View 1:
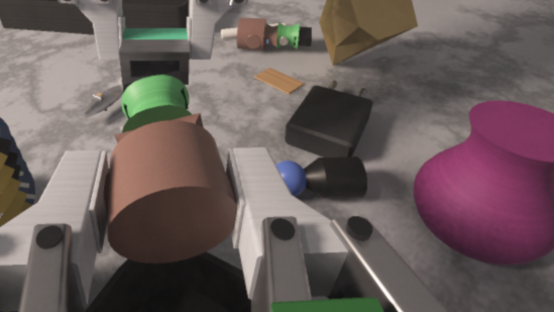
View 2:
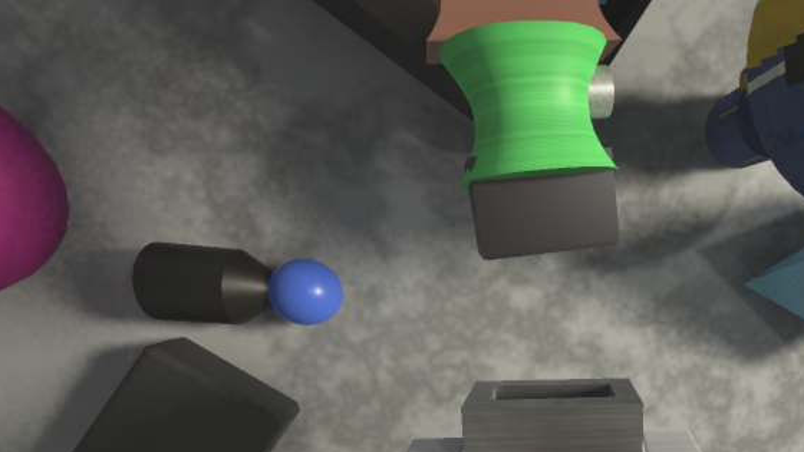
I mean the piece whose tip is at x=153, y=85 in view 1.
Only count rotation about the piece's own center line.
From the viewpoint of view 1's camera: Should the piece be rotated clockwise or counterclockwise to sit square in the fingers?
clockwise

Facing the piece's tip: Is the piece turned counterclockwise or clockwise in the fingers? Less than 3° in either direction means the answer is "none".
clockwise

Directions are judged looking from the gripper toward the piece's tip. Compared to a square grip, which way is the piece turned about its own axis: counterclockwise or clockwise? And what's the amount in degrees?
counterclockwise, 13°
